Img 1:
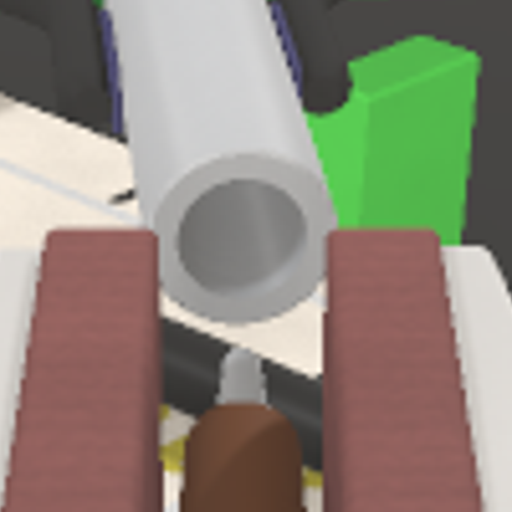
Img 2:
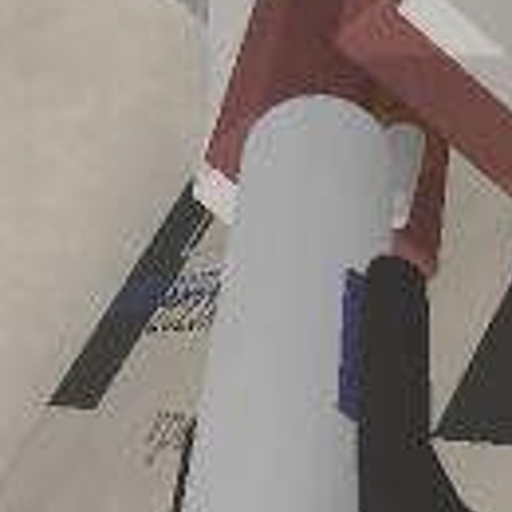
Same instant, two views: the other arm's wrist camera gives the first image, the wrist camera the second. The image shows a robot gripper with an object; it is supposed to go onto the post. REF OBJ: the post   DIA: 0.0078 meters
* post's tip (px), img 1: (242, 364)
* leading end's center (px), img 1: (242, 239)
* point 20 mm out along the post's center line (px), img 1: (242, 229)
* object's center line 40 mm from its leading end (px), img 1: (188, 19)
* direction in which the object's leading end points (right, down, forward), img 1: [0.11, 0.35, -0.93]
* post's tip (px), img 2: (393, 217)
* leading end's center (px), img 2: (318, 160)
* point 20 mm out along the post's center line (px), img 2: (370, 383)
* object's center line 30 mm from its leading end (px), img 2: (296, 398)
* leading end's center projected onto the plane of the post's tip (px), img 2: (319, 155)
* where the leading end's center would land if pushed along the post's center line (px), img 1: (242, 244)

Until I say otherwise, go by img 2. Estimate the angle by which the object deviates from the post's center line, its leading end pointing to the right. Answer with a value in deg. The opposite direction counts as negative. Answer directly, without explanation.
-4

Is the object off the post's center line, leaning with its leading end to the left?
yes

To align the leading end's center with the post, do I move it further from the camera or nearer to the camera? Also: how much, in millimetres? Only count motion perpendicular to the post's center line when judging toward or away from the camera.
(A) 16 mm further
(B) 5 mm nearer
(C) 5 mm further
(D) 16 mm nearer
C

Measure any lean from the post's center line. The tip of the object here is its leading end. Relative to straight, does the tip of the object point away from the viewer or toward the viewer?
away

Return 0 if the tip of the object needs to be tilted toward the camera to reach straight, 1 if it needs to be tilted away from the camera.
0

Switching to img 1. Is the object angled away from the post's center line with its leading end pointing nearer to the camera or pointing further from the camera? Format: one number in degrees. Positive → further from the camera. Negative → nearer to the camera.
-1
